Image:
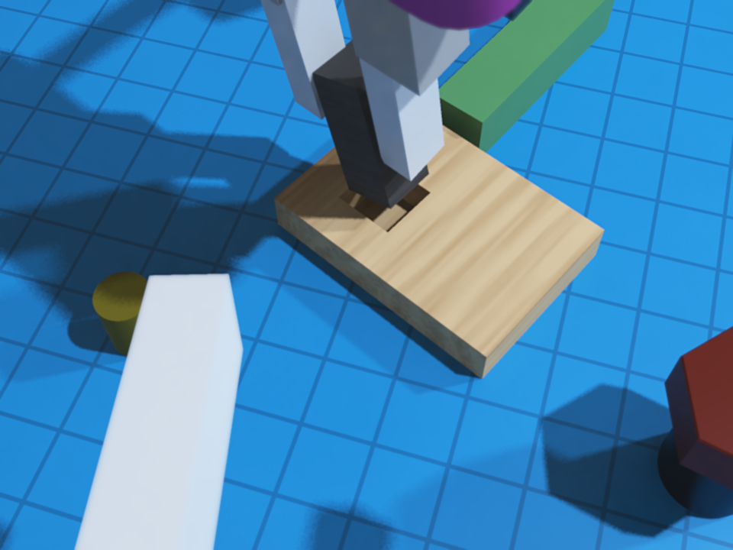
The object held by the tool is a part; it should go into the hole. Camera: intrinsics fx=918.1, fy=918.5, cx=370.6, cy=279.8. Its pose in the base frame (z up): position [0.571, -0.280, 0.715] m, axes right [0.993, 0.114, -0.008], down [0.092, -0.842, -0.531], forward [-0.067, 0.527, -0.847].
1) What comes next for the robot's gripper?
Tilt the part's upper end 13° right and 12° toward the camera, pivoting on its leading end. Move the part 1 mm left and 1 mm toward the camera. Then slide it straight in.

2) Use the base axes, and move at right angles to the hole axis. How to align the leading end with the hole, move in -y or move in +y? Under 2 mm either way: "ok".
ok

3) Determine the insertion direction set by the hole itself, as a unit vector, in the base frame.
[0.00, 0.00, -1.00]

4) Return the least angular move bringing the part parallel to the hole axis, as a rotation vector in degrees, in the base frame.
[10, 14, 0]
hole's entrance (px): [384, 194]
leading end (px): [388, 181]
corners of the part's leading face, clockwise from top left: [348, 189], [387, 156], [429, 173], [390, 209]
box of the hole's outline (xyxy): [338, 159, 430, 232]
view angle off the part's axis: 51°
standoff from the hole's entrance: 5 mm
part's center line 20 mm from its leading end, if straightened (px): [389, 143]
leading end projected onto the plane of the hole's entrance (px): [388, 191]
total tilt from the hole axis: 17°
